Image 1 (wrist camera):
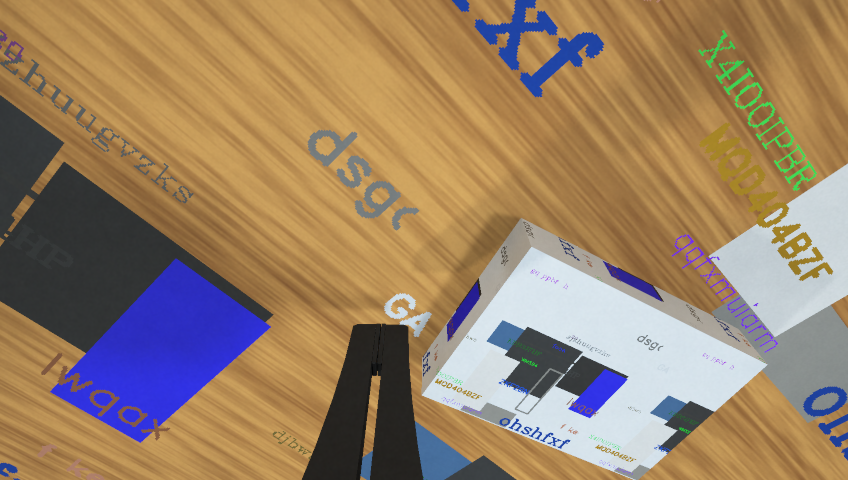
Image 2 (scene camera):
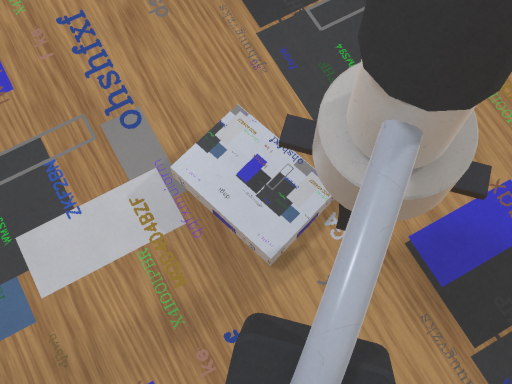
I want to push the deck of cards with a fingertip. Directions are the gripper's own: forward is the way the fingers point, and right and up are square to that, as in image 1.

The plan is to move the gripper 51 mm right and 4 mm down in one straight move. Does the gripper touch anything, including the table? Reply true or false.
true
